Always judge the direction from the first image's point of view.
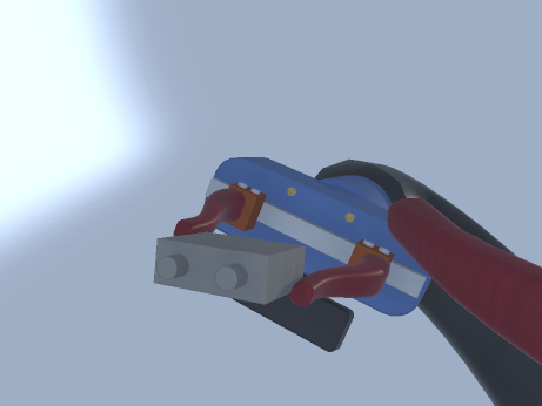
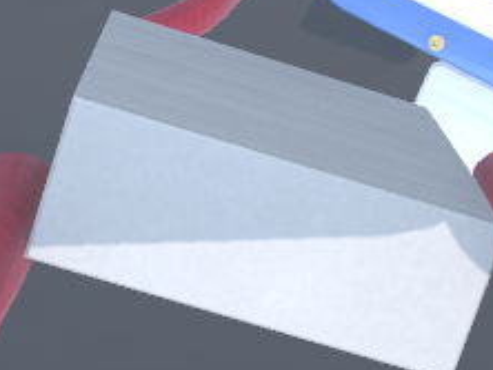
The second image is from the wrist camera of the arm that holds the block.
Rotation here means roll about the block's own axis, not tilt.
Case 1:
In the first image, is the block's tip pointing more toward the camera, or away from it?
toward
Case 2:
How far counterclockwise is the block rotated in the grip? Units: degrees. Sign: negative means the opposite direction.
18.6
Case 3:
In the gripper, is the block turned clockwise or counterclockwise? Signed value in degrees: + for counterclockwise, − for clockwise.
18.6
